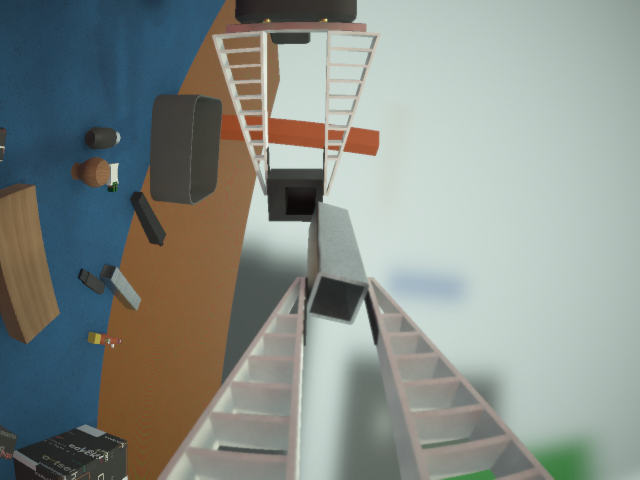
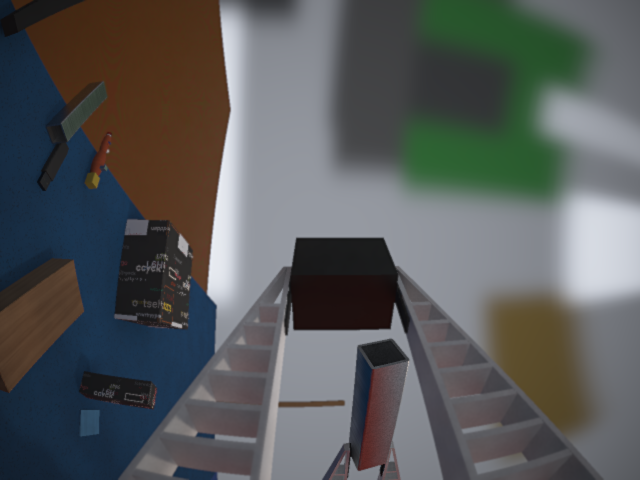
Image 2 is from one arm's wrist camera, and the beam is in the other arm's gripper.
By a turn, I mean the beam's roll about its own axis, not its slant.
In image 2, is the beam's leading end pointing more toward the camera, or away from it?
toward

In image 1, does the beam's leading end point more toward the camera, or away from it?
away

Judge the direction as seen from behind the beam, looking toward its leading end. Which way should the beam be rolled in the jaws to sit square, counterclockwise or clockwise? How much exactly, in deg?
counterclockwise, 15.6°

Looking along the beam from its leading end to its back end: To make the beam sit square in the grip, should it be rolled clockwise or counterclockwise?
clockwise
